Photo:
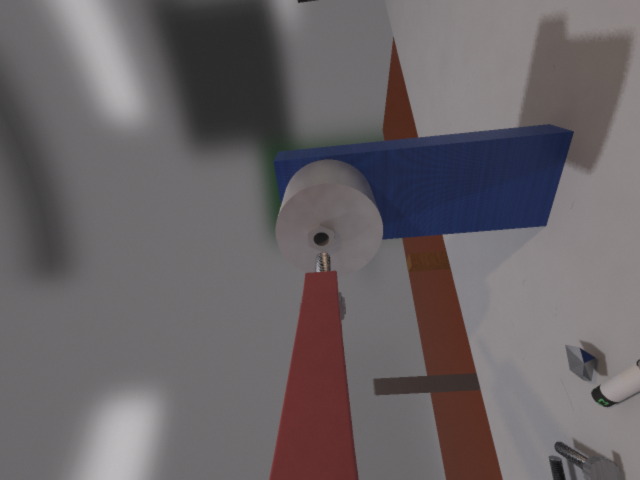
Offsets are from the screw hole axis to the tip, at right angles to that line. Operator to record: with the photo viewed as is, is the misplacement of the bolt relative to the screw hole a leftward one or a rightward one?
Rightward
